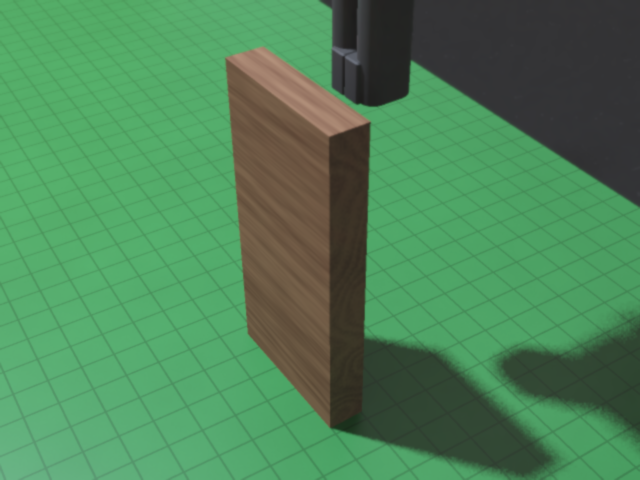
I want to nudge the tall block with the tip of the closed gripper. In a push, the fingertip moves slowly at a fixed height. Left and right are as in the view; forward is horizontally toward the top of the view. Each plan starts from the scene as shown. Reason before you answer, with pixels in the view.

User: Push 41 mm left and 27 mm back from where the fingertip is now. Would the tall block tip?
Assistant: Center of mass: [298, 246]
Path: [370, 87] to [242, 130]
The push is 118 mm up, and the edge of the base is 7 mm past the center of mass.
Tipping takes table friction over about 0.1, and most tables have more.
Answer: Yes.

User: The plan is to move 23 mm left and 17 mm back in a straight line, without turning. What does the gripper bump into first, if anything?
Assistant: Path of the gripper's tip: [370, 87] to [301, 113]
Height above the table: 118 mm to 118 mm
After 12 mm, a finger hits the tall block at [325, 114].
Answer: The tall block
